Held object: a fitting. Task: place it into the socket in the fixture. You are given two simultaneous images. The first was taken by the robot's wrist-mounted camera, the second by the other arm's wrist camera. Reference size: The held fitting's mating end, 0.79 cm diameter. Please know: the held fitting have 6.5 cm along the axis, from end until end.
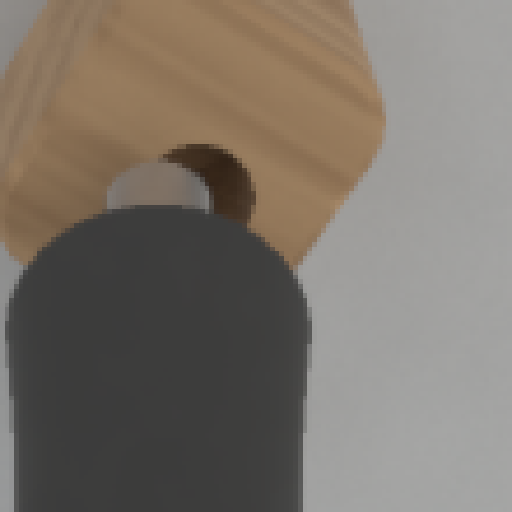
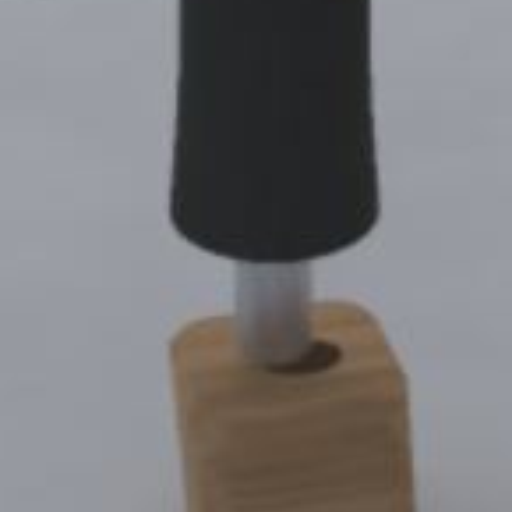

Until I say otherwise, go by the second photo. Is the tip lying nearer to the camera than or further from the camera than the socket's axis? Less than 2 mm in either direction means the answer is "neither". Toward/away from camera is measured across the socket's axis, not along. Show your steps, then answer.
The second photo: tip at (273, 344), socket at (300, 357)
The first photo: tip at (158, 205), socket at (197, 199)
Let g be the gap along the axis, d the offset away from the second photo's camera, and s the offset to the right in the second photo
s ≈ -2.7 mm
In the second photo it looks 1.6 mm out along the axis: 0.9 g + 0.43 d = 1.6
In the first photo it looks 0.0 mm out along the axis: 0.39 g - 0.61 d + 0.69 s = 0.0
Solving: g = 2.5 mm, d = -1.5 mm
Answer: neither

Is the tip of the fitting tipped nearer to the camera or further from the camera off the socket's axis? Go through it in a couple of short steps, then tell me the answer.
If it were straight, the fitting would be seen about 65° from end-on
It's seen about 56° from end-on
Its back end leans 65 - 56 = 9° nearer to the camera, so its tip points further from the camera
Answer: Further

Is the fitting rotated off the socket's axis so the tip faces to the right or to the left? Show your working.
Tip at (273, 344)
30 mm back along its center line: (273, 82)
If it were straight, that would be at (249, 65)
The difference has a component of 23.3 px to the right
At about 10.41 px/mm, that's 23.3 / 10.41 = 2.2 mm
Its back end leans asin(2.2 / 30) = 4° that way, so its tip points to the left
Answer: Left

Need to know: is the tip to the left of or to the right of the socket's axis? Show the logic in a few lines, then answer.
Tip at (273, 344), socket at (300, 357)
Gap along the axis ≈ 2.4 mm
Pushed straight in, it lands at (275, 365)
Its miss has a component of 26.0 px to the left
Scale that way ≈ 9.72 px/mm
Offset = 26.0 / 9.72 = 2.7 mm
Answer: Left
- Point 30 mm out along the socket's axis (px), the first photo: (223, 386)
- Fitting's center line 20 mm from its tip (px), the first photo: (158, 370)
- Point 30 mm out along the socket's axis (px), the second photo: (278, 81)
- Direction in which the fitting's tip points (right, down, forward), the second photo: [0.08, 0.83, 0.56]
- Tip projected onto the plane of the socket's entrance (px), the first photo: (156, 192)

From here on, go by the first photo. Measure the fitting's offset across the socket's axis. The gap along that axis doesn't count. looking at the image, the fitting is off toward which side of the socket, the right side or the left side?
the left side

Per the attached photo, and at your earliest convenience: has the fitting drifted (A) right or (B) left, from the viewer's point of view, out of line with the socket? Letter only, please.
B
